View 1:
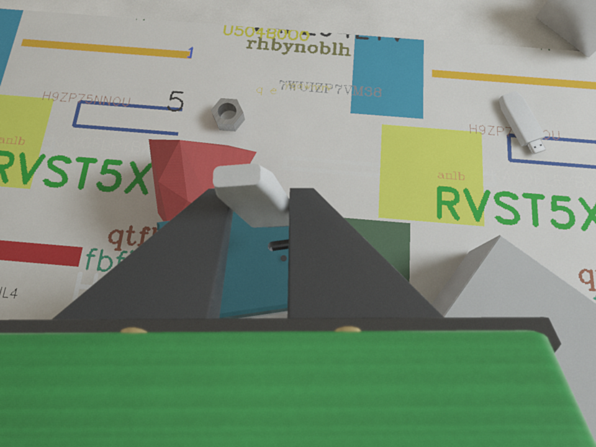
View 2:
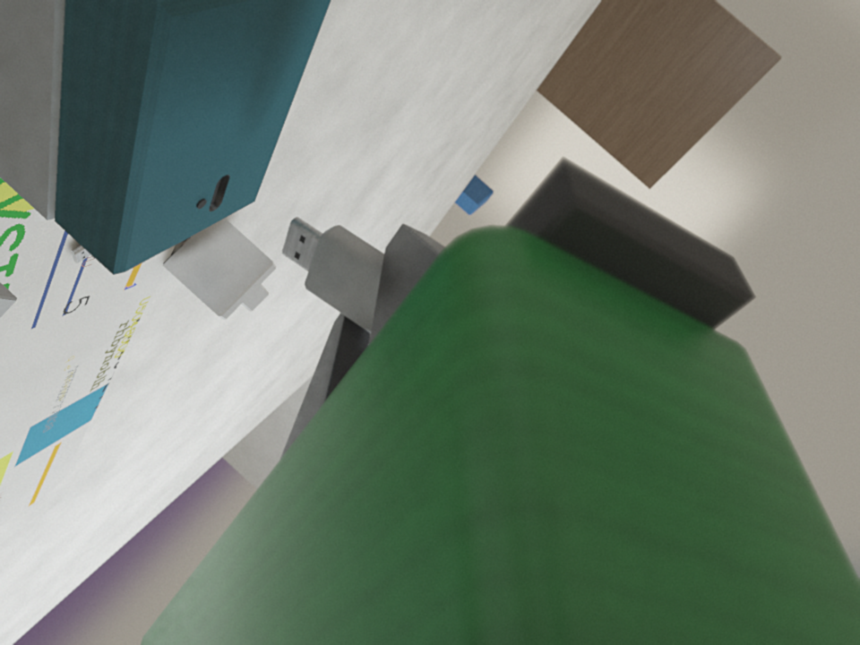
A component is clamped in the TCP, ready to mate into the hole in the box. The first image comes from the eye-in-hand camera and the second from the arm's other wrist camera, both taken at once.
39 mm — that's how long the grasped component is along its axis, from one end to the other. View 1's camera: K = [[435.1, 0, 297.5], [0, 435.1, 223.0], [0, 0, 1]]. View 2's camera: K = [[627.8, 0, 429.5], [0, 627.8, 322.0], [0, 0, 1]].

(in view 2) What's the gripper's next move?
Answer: Swing the component's back end 8 degrees toward the bottom of the picture and 7 degrees further from the camera, pivoting on its tip. Turn it 8 degrees anticlockwise, as seen from its back end. Move the component 3 mm toward the bottom of the picture and 2 mm nearer to the camera. Then slide it straight in.
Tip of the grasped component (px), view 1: (278, 223)
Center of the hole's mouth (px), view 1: (281, 244)
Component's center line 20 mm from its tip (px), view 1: (260, 202)
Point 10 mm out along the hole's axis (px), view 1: (280, 237)
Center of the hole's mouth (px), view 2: (219, 193)
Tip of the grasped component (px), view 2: (289, 235)
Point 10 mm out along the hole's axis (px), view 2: (261, 231)
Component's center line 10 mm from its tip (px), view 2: (334, 265)
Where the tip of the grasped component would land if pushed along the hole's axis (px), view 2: (234, 185)
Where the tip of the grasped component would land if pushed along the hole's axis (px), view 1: (279, 234)
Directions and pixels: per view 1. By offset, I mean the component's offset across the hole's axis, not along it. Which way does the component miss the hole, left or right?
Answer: left
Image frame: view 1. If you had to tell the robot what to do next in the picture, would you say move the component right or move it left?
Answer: I'd say move it right.
